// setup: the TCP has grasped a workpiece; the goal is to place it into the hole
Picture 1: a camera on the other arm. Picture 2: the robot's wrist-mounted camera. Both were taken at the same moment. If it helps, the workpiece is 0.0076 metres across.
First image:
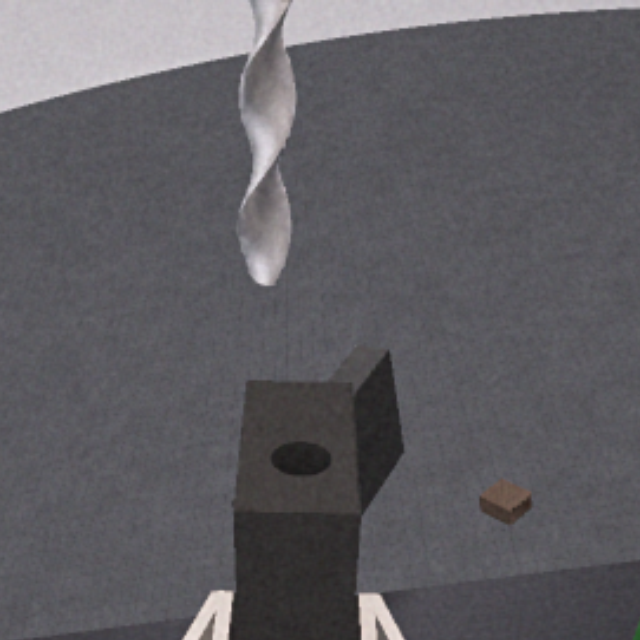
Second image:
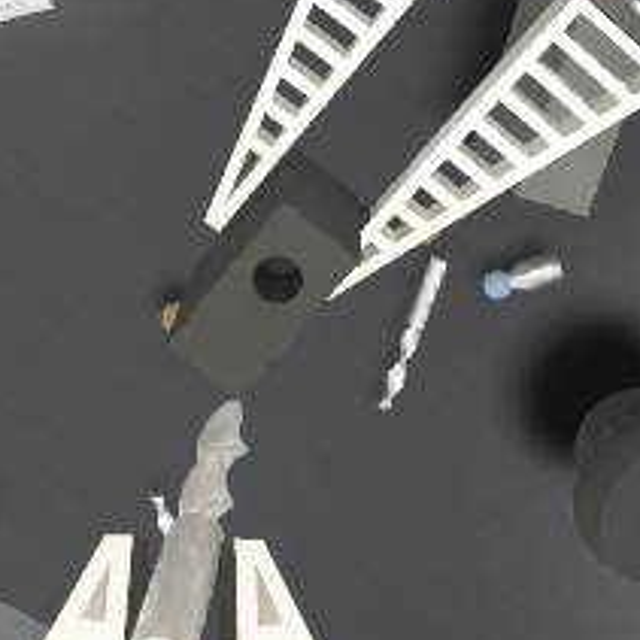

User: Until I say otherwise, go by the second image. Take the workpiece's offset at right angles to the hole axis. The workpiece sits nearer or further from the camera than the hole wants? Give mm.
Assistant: Further, 18.6 mm.
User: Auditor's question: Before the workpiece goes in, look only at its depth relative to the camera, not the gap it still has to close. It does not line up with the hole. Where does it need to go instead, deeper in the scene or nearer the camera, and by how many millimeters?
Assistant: Nearer the camera, 18.6 mm
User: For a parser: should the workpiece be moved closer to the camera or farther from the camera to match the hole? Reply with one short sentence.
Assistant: It should be moved closer to the camera.
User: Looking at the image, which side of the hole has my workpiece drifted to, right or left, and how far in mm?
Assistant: Left, 3.3 mm
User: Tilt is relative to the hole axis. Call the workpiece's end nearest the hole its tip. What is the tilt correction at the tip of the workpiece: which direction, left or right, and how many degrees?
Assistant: Left, 1.6°
